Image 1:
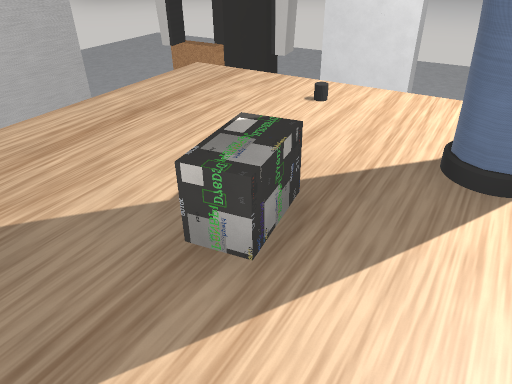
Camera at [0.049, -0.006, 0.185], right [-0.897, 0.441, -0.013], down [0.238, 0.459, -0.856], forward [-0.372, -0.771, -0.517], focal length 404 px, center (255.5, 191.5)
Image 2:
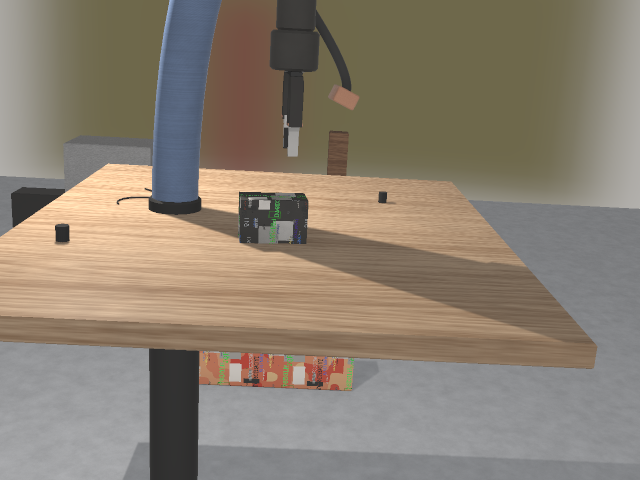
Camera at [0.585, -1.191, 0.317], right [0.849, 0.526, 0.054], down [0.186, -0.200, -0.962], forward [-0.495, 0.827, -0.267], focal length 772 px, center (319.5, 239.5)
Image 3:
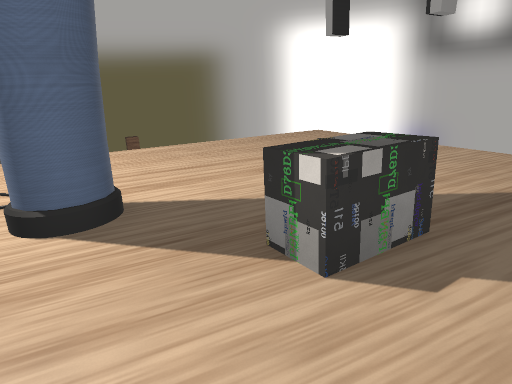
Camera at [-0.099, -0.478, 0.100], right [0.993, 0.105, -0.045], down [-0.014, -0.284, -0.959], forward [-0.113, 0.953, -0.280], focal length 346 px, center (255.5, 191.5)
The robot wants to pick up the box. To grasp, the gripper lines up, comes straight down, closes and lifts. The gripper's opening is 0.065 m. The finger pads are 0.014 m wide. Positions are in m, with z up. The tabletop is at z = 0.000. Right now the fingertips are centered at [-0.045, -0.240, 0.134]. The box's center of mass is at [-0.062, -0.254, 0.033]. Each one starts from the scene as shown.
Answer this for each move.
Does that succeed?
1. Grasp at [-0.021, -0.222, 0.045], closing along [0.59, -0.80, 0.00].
Yes
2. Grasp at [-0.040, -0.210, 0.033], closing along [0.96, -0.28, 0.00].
No
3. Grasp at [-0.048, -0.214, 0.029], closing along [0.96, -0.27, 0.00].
No
